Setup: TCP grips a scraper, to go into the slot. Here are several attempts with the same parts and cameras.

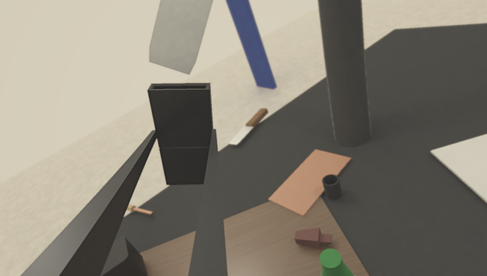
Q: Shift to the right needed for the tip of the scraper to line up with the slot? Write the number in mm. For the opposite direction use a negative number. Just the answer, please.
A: +4.3
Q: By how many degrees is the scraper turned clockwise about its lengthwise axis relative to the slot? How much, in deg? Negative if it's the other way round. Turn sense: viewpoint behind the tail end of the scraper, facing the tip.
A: -3
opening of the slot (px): (179, 86)
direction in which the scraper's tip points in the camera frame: [-0.32, 0.92, 0.22]

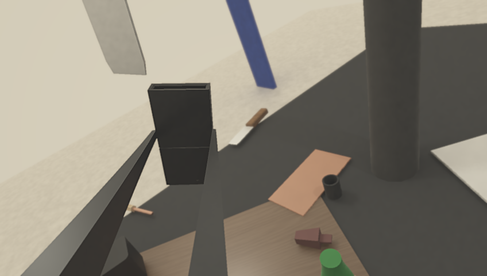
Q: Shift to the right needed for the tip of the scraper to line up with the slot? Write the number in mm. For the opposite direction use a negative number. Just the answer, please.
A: +26.6
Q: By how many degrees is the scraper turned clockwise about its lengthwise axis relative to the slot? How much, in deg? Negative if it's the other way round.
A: +18
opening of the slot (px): (179, 86)
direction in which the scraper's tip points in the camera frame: [0.08, 0.80, 0.60]

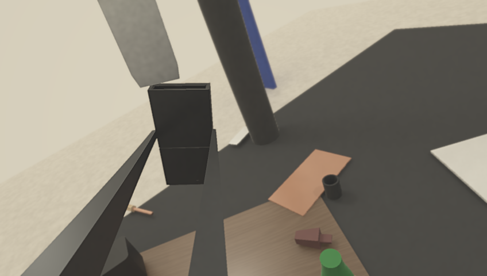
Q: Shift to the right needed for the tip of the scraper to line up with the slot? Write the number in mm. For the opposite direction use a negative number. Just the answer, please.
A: +10.5
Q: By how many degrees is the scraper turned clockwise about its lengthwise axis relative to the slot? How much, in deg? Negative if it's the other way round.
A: -3
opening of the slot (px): (179, 86)
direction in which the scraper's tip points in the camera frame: [0.20, 0.81, 0.55]

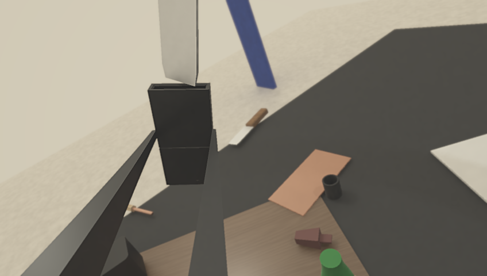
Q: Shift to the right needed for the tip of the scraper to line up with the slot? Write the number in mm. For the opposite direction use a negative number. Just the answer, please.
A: -0.6
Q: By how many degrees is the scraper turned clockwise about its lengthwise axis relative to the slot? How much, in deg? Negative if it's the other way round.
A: +35
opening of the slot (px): (179, 86)
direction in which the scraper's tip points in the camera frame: [-0.07, 0.88, 0.47]

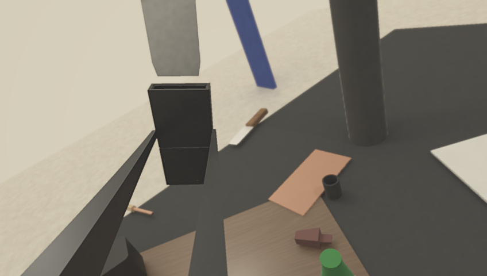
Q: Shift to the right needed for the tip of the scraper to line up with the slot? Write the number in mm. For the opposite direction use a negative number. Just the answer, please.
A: 0.0
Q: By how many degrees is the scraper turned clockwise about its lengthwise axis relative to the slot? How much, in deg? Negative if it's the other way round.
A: 0
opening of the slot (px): (179, 86)
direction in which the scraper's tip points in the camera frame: [0.00, 0.83, 0.55]

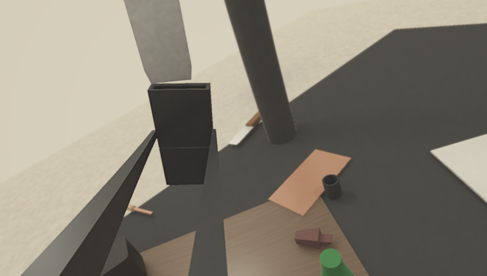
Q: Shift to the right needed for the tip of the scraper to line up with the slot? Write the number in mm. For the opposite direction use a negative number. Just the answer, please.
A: +4.3
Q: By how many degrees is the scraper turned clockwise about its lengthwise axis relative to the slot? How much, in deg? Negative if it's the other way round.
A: 0
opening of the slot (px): (179, 86)
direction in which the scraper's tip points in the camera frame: [0.08, 0.83, 0.55]

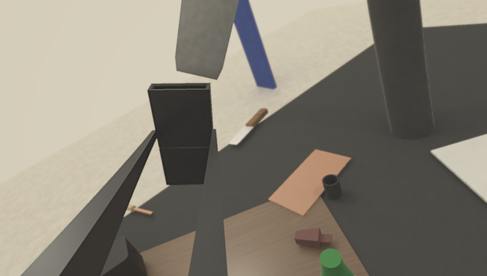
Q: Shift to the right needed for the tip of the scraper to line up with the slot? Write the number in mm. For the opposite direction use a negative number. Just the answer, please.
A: -10.4
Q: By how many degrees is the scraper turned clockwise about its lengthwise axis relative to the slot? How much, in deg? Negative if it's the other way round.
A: 0
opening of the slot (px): (179, 86)
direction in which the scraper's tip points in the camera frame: [-0.26, 0.75, 0.61]

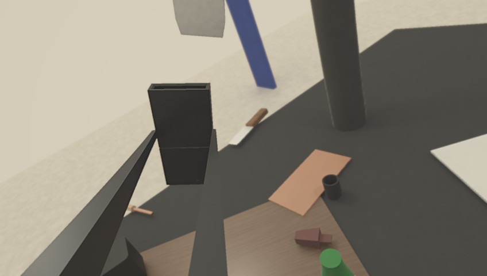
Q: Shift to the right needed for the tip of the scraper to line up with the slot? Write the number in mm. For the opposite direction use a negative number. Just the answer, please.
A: -14.7
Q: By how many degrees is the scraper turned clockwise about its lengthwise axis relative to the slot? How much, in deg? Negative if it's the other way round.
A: +16
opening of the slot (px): (179, 86)
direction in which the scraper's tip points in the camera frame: [0.01, 0.78, 0.63]
